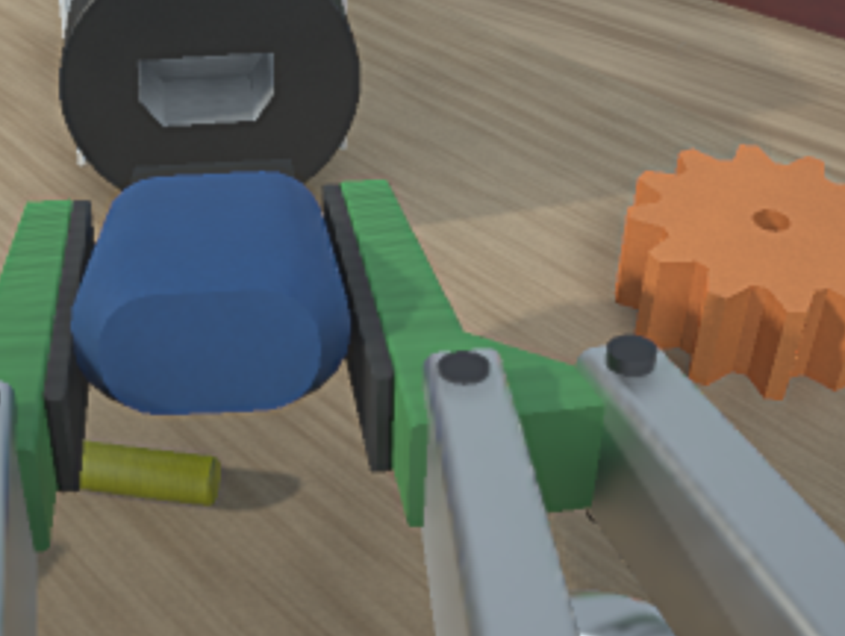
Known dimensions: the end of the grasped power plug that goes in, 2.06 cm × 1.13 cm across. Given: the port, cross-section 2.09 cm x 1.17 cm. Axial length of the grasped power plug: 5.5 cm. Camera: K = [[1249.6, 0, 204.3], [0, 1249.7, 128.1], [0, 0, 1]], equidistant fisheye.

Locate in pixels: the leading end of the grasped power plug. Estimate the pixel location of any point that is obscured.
[215, 203]
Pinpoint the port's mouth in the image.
[207, 90]
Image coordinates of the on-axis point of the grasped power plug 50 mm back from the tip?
[210, 333]
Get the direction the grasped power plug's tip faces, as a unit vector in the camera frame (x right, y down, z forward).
[0.02, -0.19, 0.98]
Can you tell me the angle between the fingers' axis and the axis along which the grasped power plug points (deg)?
12°
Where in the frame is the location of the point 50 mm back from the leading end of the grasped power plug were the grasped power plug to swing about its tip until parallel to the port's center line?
[235, 472]
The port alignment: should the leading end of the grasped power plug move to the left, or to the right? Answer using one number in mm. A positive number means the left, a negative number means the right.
0.0
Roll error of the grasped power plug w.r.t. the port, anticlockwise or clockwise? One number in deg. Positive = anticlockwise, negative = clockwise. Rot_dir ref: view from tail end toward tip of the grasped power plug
0
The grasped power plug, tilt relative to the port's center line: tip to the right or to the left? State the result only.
Right
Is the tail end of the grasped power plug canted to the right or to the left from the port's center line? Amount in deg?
Left, 2°
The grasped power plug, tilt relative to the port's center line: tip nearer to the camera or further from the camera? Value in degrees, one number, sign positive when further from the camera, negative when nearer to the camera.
19
